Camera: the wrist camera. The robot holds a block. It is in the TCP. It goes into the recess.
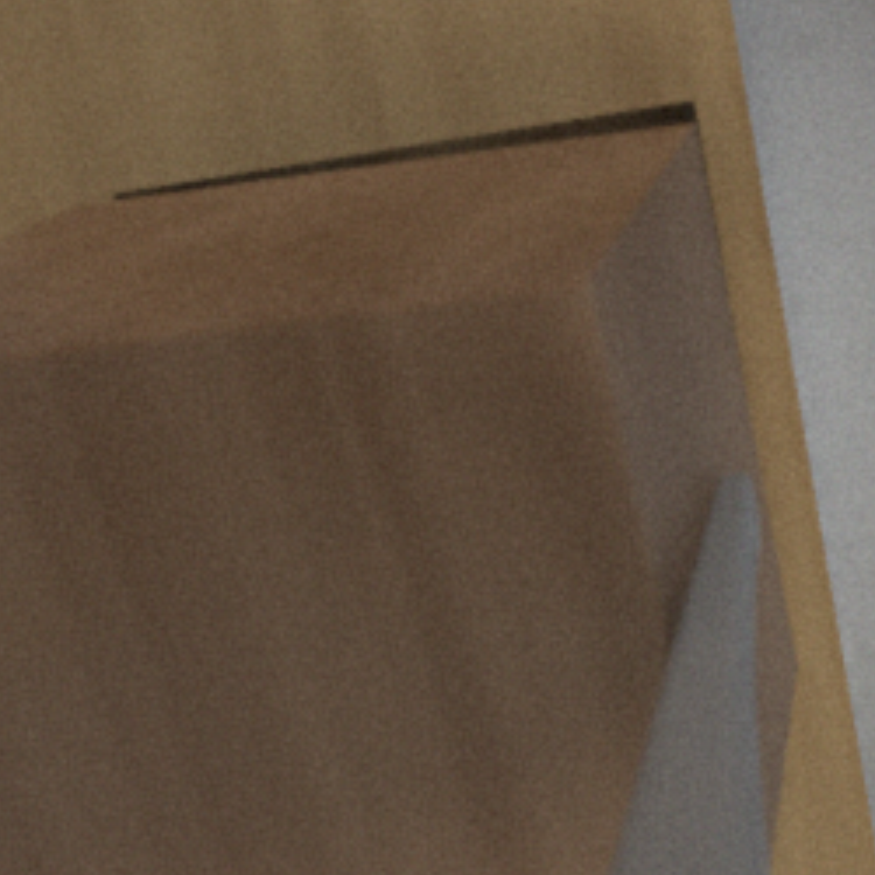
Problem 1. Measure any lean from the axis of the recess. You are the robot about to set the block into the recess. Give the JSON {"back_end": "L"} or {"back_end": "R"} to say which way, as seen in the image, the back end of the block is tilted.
{"back_end": "L"}
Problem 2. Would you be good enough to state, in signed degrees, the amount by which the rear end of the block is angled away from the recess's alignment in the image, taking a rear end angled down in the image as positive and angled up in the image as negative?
+11.2°
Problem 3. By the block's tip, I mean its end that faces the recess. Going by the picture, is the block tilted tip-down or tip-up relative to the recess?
tip-up
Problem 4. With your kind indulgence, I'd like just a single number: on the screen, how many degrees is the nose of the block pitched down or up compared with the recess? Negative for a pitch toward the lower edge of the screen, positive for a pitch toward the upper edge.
+11.2°
